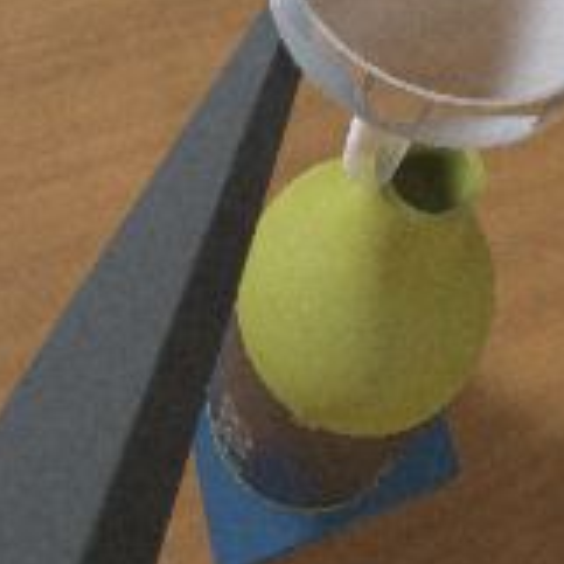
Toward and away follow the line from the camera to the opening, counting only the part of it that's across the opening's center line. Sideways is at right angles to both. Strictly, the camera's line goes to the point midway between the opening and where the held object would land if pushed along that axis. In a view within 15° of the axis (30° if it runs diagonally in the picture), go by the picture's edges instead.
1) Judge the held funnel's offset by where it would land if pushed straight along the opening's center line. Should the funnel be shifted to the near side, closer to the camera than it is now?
No
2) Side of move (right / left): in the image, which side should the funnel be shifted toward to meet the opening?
Right
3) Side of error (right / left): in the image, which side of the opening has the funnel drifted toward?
Left
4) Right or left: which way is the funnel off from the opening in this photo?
It's off to the left.
